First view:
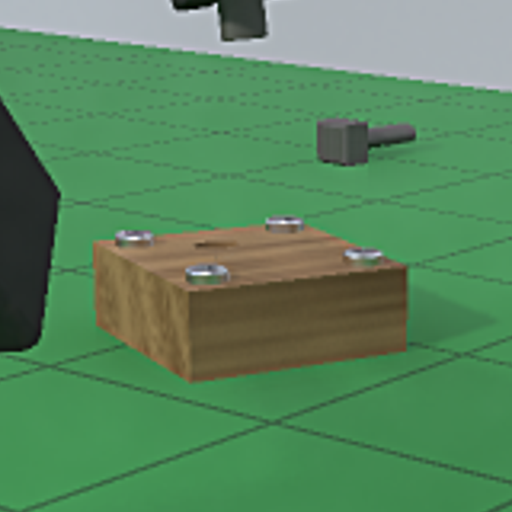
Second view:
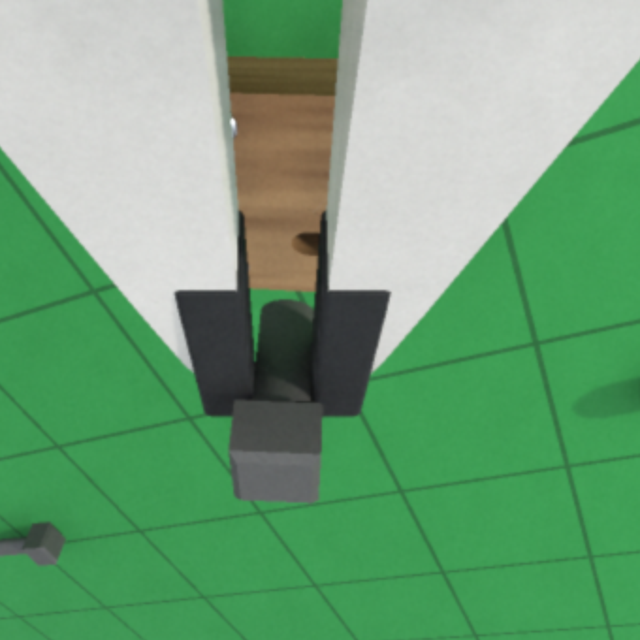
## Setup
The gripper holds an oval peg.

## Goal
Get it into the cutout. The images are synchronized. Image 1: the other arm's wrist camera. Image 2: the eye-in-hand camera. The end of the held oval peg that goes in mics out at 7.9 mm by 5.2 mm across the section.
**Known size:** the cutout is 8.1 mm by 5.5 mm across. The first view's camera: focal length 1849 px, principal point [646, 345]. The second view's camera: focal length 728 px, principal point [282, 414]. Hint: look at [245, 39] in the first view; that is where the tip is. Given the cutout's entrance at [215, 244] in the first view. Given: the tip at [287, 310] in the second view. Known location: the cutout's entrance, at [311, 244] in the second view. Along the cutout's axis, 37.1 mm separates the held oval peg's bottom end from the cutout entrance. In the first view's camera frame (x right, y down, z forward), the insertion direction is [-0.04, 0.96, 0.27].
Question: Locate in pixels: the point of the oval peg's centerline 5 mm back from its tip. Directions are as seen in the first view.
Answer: [241, 8]
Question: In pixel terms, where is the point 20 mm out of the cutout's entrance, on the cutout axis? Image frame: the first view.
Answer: [213, 130]
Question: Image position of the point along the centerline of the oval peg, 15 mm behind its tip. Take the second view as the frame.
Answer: [281, 391]
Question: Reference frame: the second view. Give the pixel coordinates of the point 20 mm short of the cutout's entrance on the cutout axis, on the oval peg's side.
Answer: [300, 309]
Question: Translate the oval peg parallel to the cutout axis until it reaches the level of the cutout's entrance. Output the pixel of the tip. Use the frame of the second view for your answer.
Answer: [313, 179]
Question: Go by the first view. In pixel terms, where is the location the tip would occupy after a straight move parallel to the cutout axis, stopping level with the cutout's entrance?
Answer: [248, 260]
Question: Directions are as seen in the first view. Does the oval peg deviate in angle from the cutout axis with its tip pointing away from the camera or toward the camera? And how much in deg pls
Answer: 4° toward
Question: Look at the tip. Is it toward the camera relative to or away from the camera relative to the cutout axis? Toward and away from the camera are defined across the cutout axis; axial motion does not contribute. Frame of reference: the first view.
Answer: Toward
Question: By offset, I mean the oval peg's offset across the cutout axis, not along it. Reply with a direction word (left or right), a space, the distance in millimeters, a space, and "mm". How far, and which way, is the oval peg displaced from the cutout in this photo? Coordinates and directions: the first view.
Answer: right 5.5 mm
